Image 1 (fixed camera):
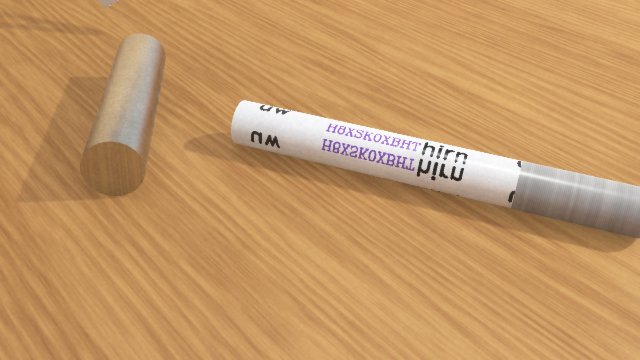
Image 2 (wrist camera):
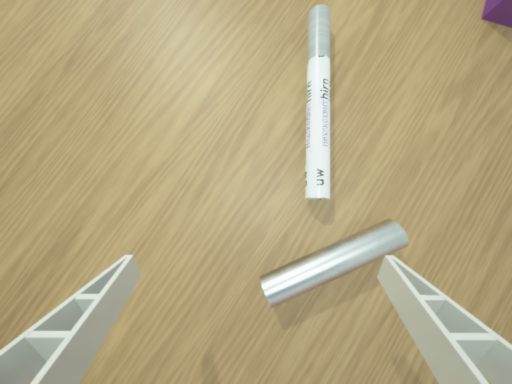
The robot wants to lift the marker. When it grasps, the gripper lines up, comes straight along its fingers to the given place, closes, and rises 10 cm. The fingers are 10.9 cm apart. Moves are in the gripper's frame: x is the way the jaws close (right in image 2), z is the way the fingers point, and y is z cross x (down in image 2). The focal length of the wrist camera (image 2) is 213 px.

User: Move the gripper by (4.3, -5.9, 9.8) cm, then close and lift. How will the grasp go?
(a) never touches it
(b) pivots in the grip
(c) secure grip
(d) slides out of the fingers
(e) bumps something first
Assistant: c

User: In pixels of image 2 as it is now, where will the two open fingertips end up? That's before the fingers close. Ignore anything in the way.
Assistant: (241, 102) and (393, 101)
